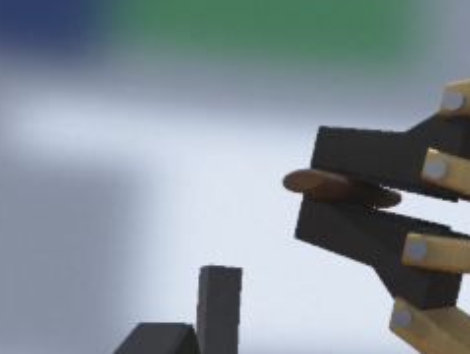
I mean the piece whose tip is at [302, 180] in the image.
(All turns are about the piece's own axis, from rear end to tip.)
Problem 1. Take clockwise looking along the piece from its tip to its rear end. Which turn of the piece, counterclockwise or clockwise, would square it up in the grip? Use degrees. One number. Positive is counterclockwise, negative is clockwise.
-12.7

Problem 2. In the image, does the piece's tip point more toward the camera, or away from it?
toward

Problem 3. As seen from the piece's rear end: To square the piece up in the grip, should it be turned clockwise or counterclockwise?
counterclockwise

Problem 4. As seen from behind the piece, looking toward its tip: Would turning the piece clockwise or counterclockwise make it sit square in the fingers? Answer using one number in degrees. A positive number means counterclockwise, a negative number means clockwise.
12.7

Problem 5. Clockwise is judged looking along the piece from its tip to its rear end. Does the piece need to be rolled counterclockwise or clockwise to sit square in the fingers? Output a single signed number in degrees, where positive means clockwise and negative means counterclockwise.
12.7
